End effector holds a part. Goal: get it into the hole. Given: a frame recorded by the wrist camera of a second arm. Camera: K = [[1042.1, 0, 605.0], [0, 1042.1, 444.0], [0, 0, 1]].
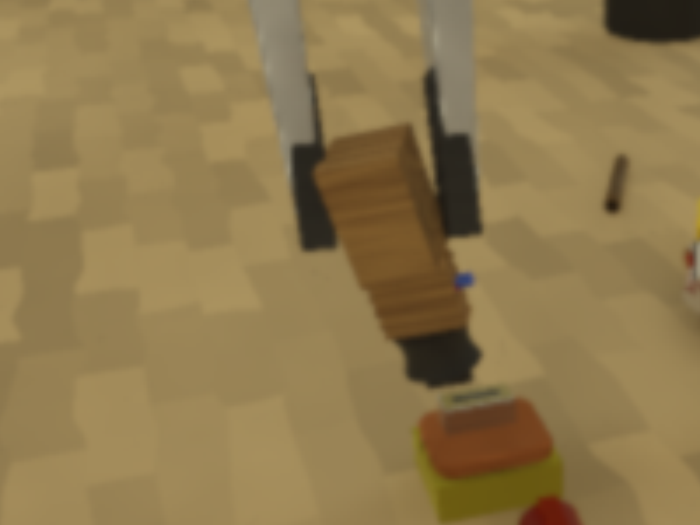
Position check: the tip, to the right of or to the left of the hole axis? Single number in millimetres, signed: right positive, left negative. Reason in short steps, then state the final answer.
Tip at (451, 383), hole at (475, 395)
Gap along the axis ≈ 4.9 mm
Pushed straight in, it lands at (452, 399)
Its miss has a component of 23.5 px left
Scale that way ≈ 3.79 px/mm
Offset = 23.5 / 3.79 = 6.2 mm
Answer: -6.2
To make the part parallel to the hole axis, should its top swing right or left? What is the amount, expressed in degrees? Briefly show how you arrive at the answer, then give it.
Tip at (451, 383)
50 mm back along its center line: (387, 212)
If it were straight, that would be at (435, 201)
The difference has a component of 48.4 px left
At about 4.32 px/mm, that's 48.4 / 4.32 = 11.2 mm
Its top leans asin(11.2 / 50) = 13° that way, so its tip points right
Answer: Right, 13°
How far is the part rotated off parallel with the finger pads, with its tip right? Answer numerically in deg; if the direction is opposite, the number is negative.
14
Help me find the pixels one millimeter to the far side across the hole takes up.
1.9
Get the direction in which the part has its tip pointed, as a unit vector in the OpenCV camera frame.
[0.21, 0.76, 0.61]
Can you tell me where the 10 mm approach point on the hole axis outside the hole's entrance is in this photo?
(473, 363)
